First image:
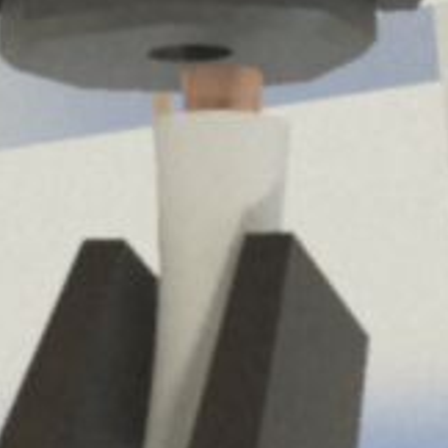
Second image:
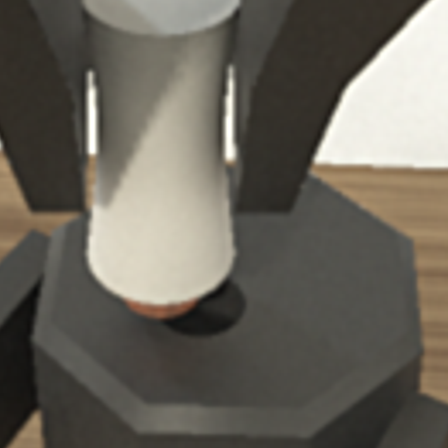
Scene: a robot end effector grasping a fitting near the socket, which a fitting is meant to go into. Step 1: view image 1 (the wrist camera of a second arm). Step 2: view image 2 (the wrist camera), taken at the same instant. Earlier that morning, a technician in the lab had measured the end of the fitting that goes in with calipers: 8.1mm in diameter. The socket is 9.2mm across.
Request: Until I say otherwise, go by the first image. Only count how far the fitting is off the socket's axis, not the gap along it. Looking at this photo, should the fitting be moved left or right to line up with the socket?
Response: It should be moved left.
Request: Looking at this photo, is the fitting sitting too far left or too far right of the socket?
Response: It's sitting too far right.
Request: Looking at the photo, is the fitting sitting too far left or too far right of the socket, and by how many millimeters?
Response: Too far right, 3.2 mm
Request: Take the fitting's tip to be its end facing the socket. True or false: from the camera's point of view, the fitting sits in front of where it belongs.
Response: True
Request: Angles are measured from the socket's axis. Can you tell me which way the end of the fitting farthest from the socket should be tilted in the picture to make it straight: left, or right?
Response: Right
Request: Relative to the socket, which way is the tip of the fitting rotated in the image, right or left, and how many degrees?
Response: Right, 2 degrees
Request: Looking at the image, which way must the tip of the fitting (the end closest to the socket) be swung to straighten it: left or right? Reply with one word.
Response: left
